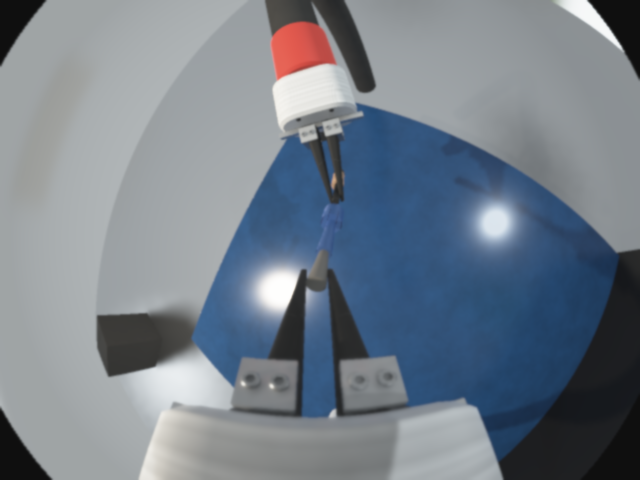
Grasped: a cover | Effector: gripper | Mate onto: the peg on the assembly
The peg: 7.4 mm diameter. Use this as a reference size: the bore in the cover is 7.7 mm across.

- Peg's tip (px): (335, 201)
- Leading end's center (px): (334, 212)
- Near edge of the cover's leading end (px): (335, 203)
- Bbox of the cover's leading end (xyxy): [324, 203, 343, 220]
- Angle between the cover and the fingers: 13°
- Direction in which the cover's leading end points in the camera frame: [0.17, -0.53, 0.83]
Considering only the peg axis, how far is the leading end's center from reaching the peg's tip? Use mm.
Can't tell exactly at this size: about 16 to 39 mm. A closer look would settle it.
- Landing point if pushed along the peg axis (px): (335, 199)
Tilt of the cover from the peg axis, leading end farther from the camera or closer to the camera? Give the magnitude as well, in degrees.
Closer, 1°
